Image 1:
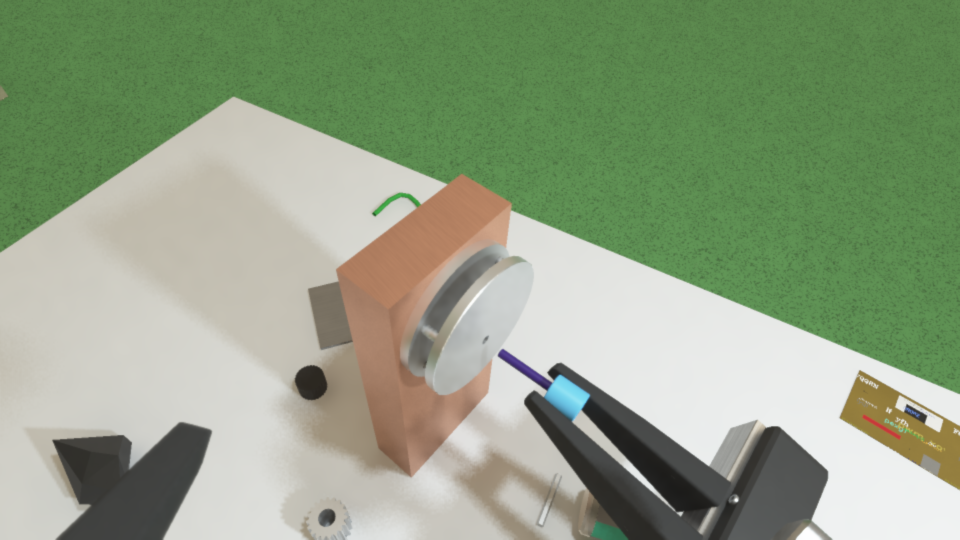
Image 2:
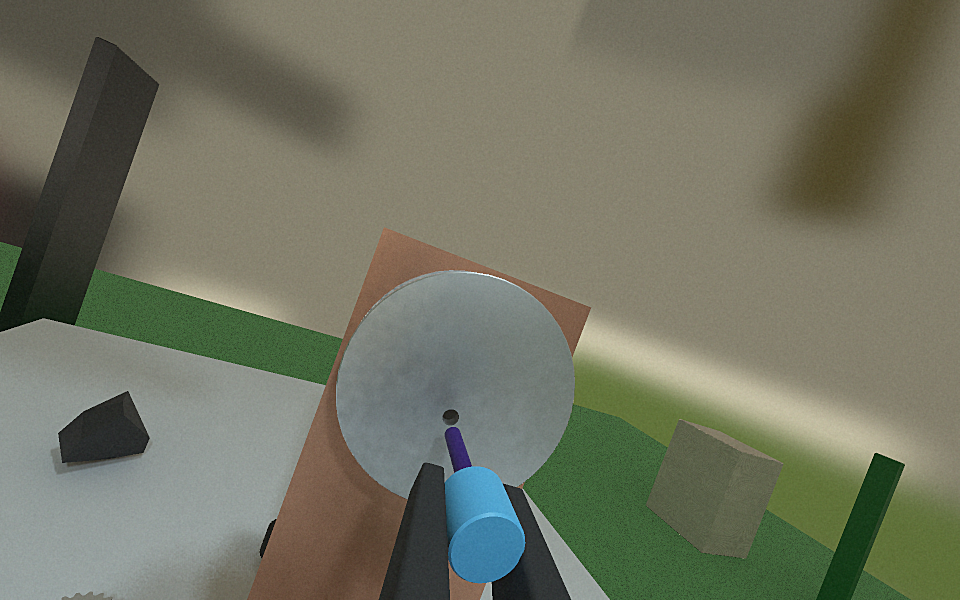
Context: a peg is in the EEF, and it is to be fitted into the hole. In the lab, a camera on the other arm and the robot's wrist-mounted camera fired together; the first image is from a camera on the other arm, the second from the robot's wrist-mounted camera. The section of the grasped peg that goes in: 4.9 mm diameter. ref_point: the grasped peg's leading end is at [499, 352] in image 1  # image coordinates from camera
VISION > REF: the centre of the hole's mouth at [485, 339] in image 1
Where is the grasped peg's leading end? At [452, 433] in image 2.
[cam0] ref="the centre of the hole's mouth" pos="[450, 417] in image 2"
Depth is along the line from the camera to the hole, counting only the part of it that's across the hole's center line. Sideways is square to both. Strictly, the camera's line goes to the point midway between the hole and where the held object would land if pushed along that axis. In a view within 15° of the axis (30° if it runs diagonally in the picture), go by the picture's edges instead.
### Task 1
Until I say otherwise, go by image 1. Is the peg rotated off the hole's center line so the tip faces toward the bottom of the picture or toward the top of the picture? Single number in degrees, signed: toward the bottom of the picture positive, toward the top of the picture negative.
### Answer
1

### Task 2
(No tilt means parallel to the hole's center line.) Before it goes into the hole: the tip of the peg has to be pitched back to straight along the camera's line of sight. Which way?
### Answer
Away from the lens

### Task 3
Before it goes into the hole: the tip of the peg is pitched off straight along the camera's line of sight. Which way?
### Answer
Toward the lens

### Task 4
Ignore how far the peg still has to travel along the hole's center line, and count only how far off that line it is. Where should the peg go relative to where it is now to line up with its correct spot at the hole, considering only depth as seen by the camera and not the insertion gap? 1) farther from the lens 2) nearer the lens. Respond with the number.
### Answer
2

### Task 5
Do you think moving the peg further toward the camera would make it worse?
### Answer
No
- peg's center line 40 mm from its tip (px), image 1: [567, 399]
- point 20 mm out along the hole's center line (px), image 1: [517, 362]
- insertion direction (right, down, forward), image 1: [-0.77, -0.51, 0.38]
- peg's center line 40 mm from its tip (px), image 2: [479, 523]
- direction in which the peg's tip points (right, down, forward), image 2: [-0.21, -0.17, 0.96]
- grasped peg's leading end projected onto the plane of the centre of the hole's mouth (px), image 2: [448, 422]
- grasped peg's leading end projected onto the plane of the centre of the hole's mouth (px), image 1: [485, 341]
